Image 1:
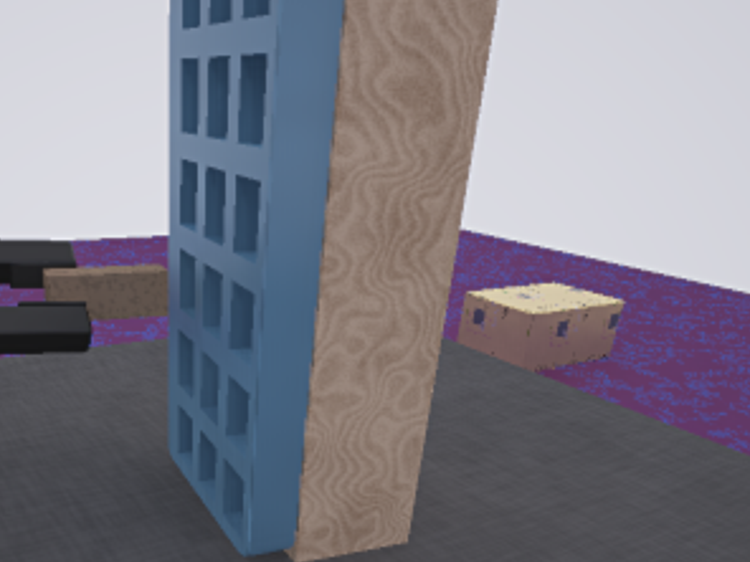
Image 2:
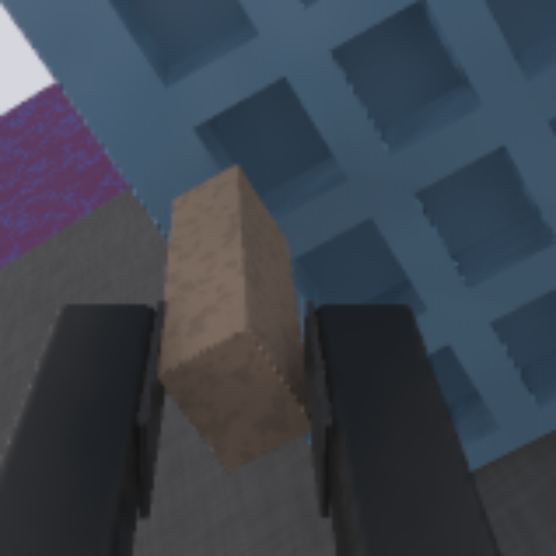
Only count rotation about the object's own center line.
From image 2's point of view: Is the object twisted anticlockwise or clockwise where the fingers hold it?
anticlockwise
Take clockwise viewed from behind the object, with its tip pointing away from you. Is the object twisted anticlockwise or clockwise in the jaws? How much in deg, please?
anticlockwise, 31.0°
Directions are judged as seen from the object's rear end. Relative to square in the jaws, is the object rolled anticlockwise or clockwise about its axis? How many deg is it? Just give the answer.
anticlockwise, 31.0°
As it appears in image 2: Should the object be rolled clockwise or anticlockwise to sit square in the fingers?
clockwise
